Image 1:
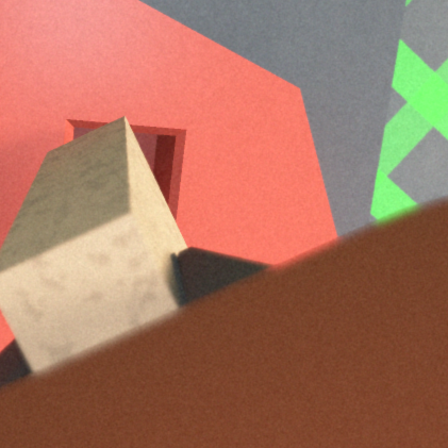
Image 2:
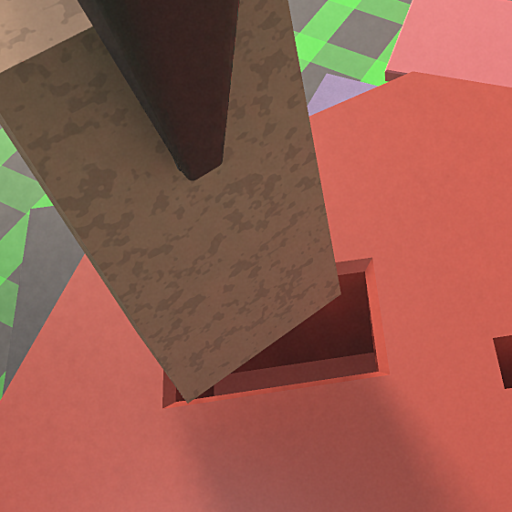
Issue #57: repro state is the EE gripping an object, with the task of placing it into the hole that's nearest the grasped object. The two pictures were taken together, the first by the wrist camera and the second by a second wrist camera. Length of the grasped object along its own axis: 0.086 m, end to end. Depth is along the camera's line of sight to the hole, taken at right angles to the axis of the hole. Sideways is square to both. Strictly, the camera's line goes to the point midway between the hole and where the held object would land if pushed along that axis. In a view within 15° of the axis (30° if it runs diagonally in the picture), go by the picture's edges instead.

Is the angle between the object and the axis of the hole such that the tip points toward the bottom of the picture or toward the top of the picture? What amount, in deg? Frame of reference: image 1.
down, 1°
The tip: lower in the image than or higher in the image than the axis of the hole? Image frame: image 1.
higher
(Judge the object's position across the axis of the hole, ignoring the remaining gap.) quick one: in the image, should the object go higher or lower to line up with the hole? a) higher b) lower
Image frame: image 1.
b
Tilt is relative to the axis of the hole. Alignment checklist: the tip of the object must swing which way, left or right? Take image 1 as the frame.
left
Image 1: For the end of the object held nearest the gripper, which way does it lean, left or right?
left
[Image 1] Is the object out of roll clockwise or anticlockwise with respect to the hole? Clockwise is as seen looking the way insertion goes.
anticlockwise
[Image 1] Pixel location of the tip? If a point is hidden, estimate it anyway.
(119, 203)
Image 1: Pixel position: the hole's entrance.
(117, 216)
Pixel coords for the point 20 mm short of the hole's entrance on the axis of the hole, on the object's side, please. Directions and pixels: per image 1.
(122, 241)
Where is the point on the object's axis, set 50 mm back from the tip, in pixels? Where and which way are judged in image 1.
(120, 276)
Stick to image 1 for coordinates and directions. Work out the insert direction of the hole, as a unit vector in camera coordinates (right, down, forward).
[-0.05, -0.22, 0.97]
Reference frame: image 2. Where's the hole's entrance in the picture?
(273, 328)
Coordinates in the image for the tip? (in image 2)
(240, 312)
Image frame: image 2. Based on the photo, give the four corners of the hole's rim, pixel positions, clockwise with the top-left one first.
(175, 292), (364, 266), (378, 367), (173, 397)
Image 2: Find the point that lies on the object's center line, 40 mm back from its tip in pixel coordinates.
(192, 194)
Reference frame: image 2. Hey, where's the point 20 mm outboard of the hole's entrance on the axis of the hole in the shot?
(257, 275)
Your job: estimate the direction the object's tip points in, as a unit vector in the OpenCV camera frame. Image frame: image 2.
[0.00, 0.56, 0.83]
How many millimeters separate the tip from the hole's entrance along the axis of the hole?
9 mm
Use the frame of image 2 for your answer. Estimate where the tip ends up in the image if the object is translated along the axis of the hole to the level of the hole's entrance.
(247, 334)
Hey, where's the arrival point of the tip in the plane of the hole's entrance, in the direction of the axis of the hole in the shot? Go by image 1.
(117, 194)
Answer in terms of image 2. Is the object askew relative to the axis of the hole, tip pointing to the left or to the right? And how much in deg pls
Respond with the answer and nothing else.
right, 1°
